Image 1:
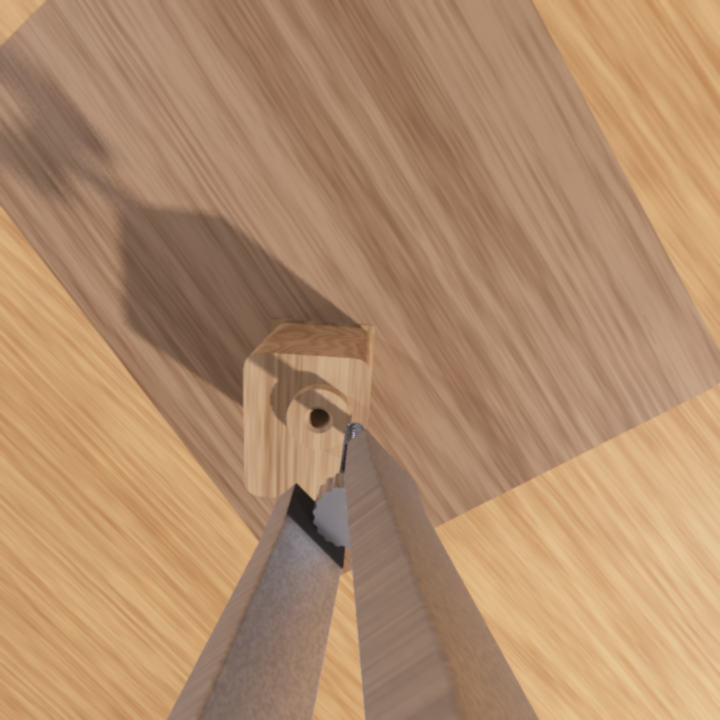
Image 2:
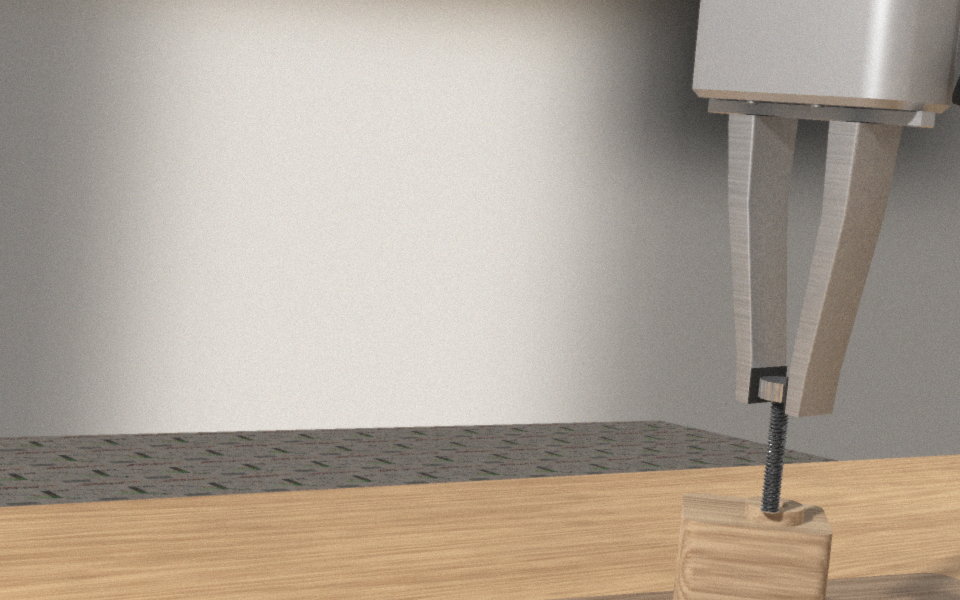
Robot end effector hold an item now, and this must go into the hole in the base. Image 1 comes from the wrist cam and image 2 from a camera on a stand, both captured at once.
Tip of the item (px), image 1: [355, 431]
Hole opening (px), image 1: [318, 420]
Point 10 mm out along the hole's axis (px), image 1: [315, 430]
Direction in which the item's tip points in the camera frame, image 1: [0.03, -0.25, 0.97]
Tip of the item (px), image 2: [769, 511]
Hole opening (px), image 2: [775, 503]
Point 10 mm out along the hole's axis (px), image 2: [777, 481]
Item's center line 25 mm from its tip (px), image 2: [775, 453]
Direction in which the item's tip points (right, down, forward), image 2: [-0.07, 0.99, 0.13]
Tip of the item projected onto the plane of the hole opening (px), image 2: [769, 511]
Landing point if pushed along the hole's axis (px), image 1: [355, 430]

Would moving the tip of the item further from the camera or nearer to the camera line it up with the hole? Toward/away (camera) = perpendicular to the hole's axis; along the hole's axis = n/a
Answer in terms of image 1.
Nearer

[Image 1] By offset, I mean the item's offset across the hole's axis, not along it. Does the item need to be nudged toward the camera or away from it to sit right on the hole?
Toward it

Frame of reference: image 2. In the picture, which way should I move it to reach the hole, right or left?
right

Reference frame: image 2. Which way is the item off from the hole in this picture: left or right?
left
